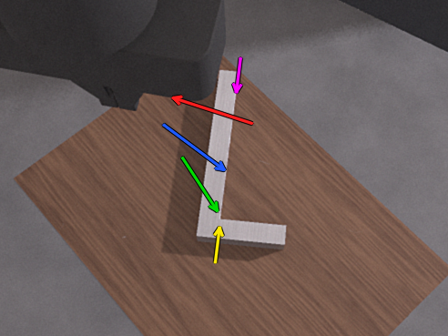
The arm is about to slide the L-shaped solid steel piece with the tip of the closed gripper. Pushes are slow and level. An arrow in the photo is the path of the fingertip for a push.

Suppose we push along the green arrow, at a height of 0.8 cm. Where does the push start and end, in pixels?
From (182, 157) to (217, 210)

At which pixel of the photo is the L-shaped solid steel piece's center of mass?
(226, 172)

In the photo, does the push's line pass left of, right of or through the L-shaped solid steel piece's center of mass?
Left of it

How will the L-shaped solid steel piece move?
It slides, and turns counterclockwise by about 10° (seen from above).
